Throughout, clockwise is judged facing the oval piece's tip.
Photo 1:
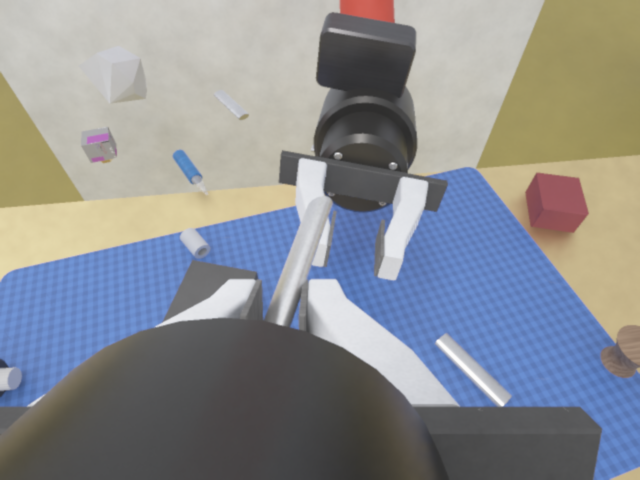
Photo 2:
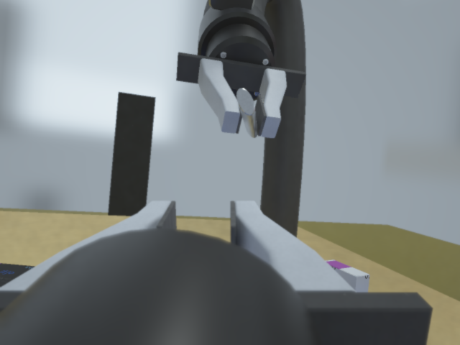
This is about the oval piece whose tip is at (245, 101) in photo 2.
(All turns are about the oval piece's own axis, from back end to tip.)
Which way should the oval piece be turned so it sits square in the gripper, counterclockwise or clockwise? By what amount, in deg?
clockwise, 29°
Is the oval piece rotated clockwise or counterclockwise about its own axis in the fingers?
counterclockwise
